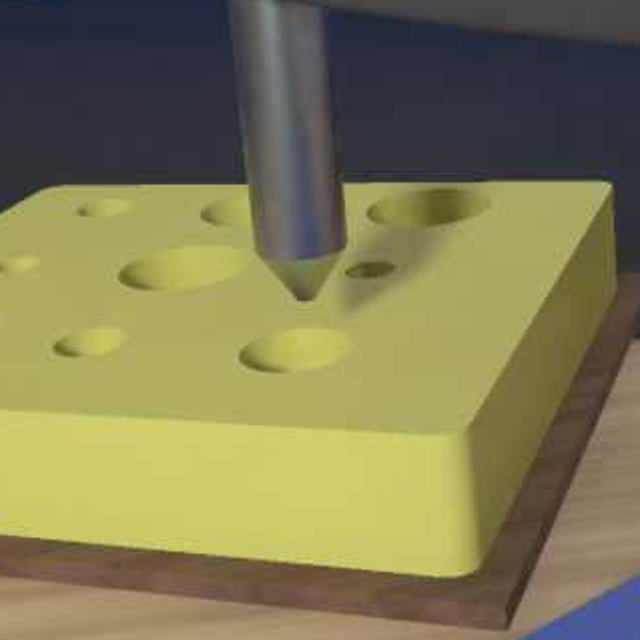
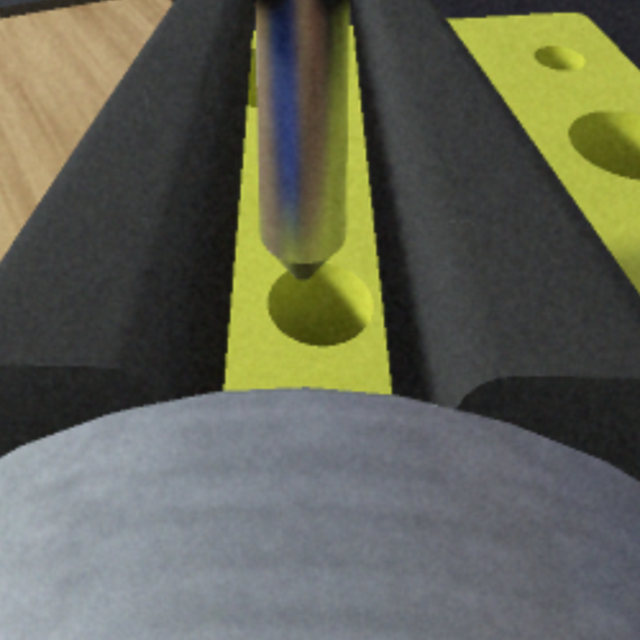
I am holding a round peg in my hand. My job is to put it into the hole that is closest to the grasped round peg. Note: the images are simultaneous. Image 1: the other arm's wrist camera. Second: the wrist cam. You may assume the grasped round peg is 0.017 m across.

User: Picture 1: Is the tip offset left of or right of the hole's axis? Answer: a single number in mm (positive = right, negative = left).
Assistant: +3.2

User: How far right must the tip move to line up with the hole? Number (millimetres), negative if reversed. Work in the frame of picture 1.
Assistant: -3.2

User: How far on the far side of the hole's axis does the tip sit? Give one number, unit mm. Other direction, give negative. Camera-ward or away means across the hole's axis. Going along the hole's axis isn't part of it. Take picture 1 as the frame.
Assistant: -5.9

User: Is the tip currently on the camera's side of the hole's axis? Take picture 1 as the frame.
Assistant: Yes
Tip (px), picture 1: [306, 298]
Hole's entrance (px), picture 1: [295, 349]
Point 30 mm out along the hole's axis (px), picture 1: [276, 198]
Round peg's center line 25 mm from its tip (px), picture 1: [293, 166]
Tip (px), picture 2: [302, 273]
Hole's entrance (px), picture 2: [319, 302]
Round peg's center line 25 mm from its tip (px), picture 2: [302, 164]
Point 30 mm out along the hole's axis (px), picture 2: [319, 176]
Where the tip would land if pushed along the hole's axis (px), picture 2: [303, 324]
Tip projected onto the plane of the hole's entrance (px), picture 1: [313, 359]

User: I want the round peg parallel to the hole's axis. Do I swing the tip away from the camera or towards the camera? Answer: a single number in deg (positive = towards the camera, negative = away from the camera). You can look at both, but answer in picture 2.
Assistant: +1

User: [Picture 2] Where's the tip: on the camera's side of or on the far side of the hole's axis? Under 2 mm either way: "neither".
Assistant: Camera's side

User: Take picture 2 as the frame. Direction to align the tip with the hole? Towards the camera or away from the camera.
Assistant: Away
